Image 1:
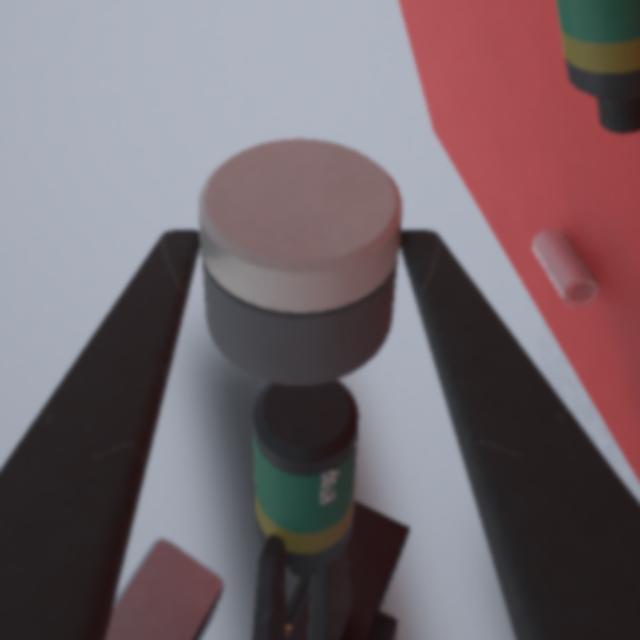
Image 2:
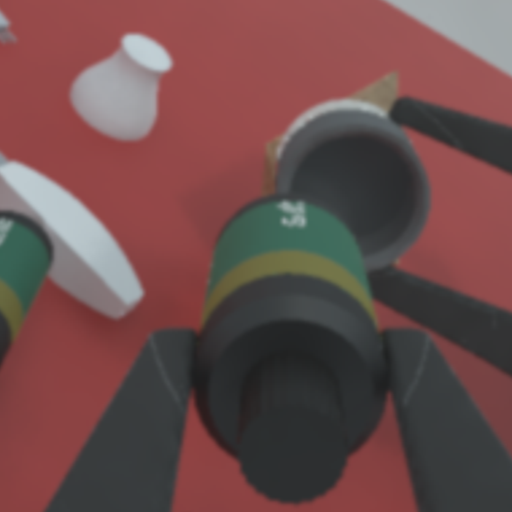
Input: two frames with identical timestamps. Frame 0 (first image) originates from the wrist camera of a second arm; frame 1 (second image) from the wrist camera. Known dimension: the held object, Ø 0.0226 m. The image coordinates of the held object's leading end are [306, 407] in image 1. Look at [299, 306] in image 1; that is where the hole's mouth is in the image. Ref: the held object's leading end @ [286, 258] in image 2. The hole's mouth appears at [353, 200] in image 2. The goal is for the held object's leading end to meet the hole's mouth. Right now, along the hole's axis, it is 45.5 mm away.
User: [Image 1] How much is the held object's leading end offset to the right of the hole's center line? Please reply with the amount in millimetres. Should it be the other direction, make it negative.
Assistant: 1.6

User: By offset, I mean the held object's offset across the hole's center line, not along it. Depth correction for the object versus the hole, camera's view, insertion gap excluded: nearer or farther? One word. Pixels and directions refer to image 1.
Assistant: nearer

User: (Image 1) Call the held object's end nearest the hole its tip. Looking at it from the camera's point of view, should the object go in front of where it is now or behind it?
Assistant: front

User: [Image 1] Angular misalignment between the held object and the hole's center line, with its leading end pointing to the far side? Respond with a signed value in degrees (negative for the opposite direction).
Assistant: 0
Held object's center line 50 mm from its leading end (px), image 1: [303, 542]
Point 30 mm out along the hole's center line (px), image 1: [298, 421]
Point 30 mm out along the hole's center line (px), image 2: [366, 253]
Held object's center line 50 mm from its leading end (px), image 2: [291, 432]
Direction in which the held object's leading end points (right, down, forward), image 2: [0.01, -0.22, 0.97]
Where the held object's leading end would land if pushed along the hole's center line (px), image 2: [283, 175]
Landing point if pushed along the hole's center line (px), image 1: [309, 244]

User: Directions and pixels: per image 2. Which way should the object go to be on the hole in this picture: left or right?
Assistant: right

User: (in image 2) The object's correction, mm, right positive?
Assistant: 13.0 mm
